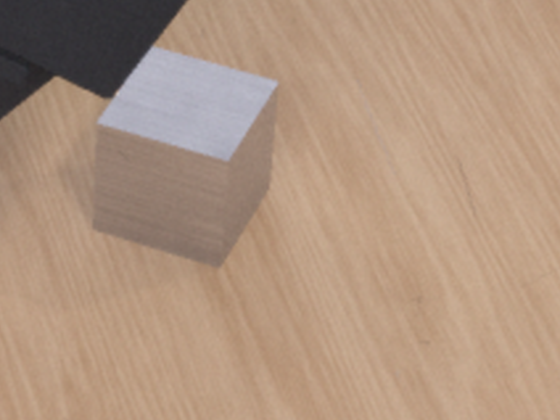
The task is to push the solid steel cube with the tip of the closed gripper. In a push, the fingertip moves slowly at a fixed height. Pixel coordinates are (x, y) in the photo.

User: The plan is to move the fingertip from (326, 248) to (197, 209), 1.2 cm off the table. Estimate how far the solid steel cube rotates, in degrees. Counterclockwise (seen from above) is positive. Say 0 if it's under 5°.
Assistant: -21
